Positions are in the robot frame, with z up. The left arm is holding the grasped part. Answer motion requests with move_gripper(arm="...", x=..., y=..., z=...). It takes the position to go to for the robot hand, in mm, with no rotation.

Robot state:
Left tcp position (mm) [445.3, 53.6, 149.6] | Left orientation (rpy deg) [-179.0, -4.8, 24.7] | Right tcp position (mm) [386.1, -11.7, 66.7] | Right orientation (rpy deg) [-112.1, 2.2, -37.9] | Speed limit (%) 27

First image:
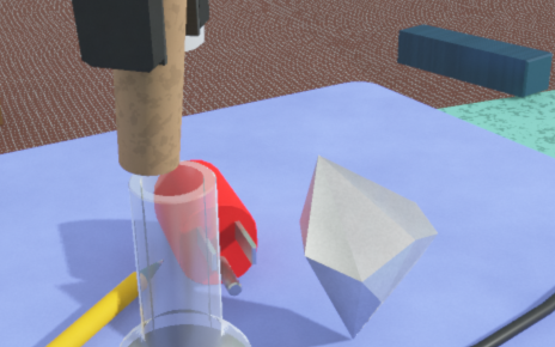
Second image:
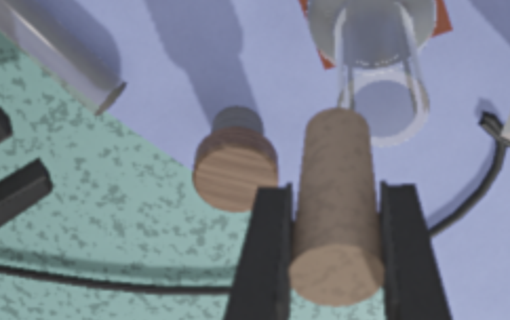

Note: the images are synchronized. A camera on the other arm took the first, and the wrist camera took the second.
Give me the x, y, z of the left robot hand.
[445.3, 53.6, 149.6]
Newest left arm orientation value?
[-179.0, -4.8, 24.7]
